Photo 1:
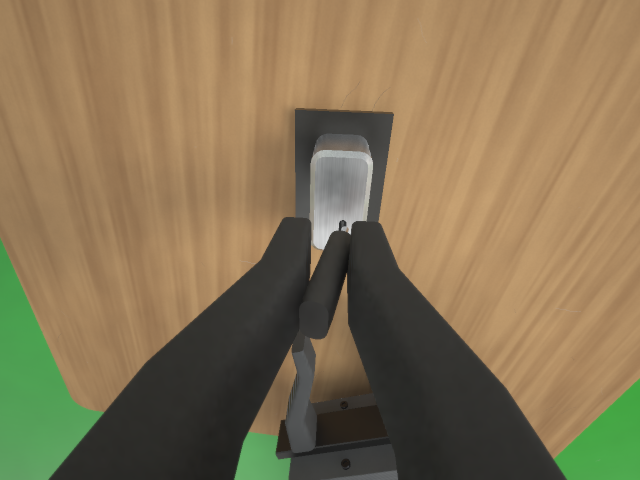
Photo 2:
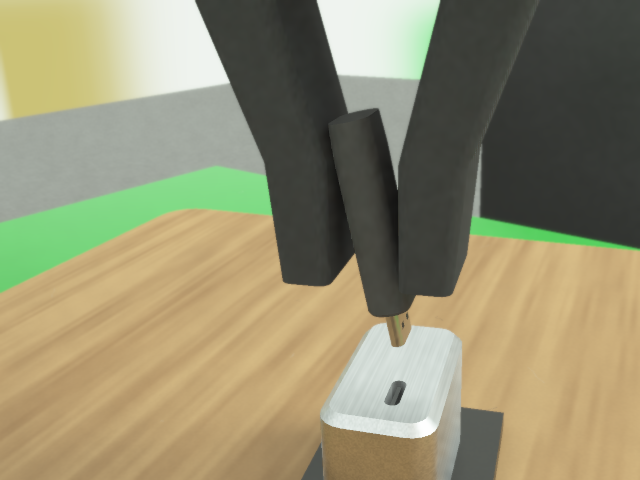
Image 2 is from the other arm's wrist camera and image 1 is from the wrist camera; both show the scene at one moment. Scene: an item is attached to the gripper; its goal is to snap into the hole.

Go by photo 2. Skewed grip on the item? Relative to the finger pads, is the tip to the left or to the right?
right
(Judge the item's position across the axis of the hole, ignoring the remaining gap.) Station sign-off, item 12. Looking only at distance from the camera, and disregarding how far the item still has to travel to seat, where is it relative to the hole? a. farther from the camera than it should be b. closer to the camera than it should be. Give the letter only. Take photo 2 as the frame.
a
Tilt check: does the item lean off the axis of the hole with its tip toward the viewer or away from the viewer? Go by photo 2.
toward
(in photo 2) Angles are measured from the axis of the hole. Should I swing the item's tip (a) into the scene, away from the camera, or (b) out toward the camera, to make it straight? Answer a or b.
a
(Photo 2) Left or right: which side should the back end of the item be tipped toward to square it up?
Right
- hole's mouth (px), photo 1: (342, 230)
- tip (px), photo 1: (344, 236)
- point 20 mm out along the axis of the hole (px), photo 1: (342, 260)
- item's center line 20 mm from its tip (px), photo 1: (332, 270)
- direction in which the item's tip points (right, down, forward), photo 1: [0.25, -0.50, 0.83]
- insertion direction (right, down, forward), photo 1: [0.06, -0.52, 0.85]
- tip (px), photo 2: (401, 337)
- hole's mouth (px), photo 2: (395, 392)
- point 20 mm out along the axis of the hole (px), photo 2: (394, 291)
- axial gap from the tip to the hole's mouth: 9.7 mm
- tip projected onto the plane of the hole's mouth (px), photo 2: (402, 384)
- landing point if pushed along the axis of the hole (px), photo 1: (344, 223)
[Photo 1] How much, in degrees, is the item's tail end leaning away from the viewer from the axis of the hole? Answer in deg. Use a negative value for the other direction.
-0.7
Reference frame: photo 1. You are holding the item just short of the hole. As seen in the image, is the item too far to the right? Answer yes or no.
Yes
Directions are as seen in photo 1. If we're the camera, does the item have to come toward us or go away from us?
away from us
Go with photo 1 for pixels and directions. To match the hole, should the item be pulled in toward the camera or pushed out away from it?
Pushed out
